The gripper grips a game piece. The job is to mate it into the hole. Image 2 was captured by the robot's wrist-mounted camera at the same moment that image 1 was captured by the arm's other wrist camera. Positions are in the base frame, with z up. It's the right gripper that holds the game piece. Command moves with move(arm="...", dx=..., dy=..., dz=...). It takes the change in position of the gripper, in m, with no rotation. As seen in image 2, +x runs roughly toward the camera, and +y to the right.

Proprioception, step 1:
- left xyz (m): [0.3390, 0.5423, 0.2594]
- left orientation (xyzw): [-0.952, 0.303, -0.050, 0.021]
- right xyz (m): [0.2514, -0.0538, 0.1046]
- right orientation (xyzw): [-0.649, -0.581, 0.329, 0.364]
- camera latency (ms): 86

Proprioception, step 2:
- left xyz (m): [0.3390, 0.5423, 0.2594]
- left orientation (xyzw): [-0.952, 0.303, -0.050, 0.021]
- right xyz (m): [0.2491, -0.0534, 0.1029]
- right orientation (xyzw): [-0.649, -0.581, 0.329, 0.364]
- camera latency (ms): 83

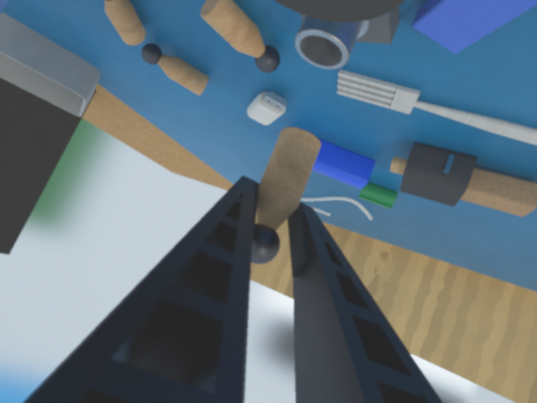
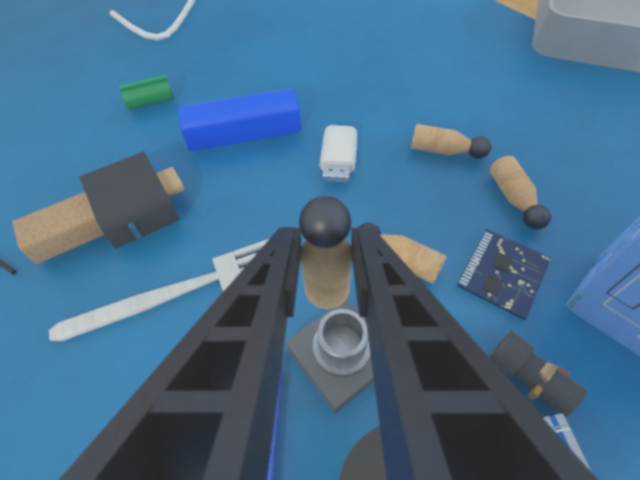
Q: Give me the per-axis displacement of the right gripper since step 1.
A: [-0.0023, 0.0004, -0.0017]
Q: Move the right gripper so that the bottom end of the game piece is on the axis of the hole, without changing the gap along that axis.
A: move(arm="right", dx=0.0031, dy=0.0053, dz=0.0000)
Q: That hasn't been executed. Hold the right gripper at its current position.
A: move(arm="right", dx=0.0000, dy=0.0000, dz=0.0000)
